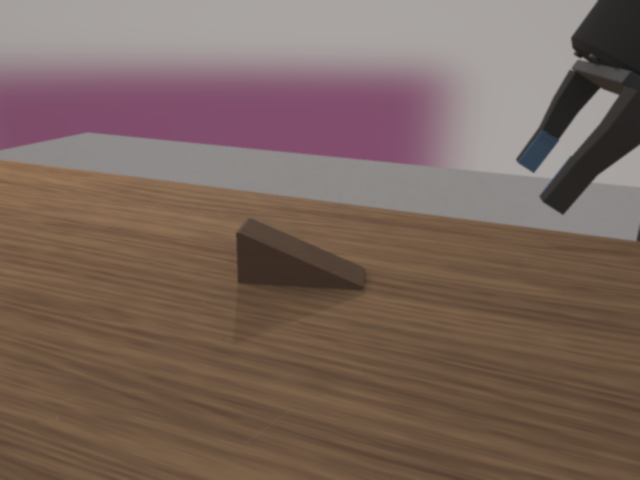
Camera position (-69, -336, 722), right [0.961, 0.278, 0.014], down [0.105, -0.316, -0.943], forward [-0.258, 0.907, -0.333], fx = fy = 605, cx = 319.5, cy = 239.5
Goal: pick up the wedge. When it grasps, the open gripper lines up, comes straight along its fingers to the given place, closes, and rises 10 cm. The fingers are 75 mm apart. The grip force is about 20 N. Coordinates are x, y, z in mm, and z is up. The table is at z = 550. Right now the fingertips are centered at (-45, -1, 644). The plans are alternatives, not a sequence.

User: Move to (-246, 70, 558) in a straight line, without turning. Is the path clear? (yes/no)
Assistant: no

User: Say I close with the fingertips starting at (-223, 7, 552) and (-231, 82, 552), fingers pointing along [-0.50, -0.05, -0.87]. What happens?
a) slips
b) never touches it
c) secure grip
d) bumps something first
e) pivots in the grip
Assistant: d

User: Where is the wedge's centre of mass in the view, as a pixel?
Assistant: (285, 259)

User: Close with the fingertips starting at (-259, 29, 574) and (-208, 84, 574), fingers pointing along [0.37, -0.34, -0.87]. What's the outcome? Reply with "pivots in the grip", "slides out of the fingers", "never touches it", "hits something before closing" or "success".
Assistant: slides out of the fingers

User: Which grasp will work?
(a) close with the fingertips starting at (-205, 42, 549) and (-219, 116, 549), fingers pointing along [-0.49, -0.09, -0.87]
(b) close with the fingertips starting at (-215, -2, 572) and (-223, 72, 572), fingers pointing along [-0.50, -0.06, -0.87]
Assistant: (b)

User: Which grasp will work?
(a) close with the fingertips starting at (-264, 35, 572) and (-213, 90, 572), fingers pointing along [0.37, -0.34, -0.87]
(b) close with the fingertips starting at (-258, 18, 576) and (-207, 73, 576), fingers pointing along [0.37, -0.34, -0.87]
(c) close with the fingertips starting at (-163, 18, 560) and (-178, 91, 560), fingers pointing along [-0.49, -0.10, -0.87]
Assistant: (c)

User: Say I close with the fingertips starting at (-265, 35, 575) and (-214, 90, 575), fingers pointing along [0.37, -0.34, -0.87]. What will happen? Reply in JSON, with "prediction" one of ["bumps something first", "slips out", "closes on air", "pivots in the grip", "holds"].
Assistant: {"prediction": "slips out"}

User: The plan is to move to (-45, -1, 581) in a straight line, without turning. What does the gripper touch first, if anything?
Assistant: Nothing
